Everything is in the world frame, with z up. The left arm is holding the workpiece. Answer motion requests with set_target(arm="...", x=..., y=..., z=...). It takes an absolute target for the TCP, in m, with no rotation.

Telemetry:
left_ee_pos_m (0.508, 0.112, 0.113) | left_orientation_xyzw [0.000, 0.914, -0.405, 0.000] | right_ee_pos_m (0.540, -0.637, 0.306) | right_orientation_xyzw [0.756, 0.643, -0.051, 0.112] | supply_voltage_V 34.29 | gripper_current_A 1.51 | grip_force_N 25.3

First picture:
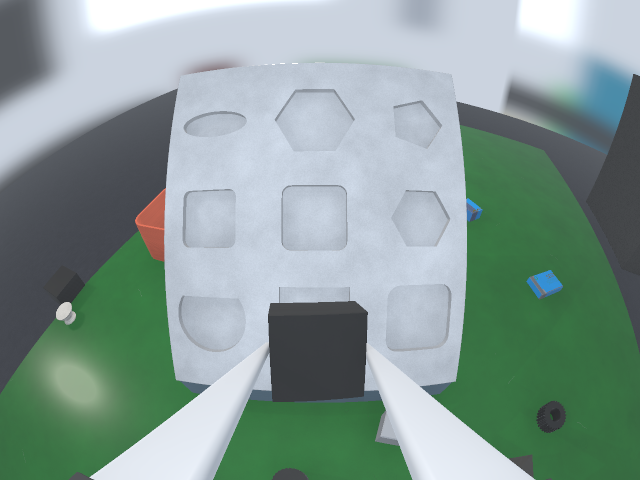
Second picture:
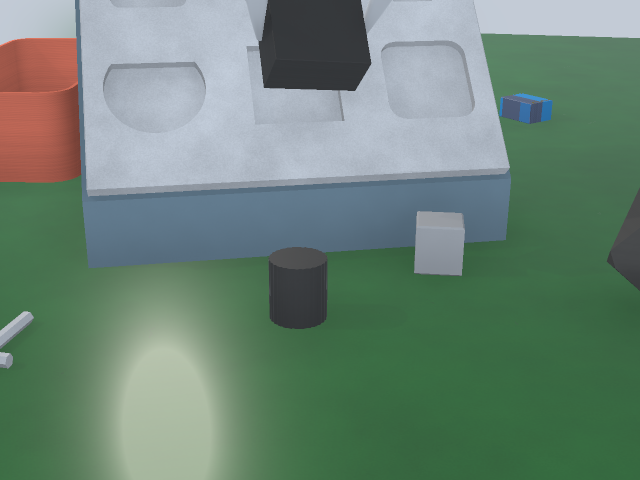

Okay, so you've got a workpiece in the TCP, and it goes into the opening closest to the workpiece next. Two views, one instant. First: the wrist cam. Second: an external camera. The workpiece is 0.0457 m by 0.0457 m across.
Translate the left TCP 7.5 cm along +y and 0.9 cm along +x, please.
set_target(arm="left", x=0.517, y=0.187, z=0.113)
